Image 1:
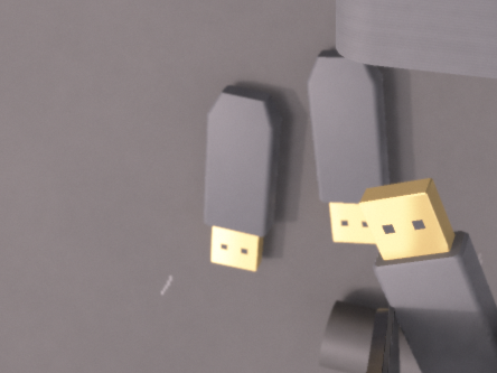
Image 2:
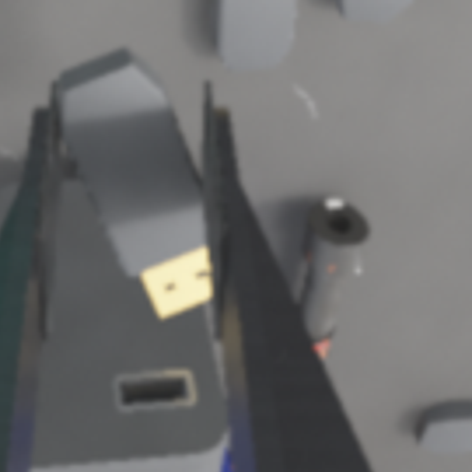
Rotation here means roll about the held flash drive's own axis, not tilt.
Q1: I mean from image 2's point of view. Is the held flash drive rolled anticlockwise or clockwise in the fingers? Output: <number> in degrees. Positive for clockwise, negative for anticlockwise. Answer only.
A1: -12
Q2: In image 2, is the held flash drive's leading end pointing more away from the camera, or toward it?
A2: Away
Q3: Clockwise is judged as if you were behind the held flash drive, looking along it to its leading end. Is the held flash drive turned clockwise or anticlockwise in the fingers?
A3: Anticlockwise
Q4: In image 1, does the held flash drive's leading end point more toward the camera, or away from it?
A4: Toward
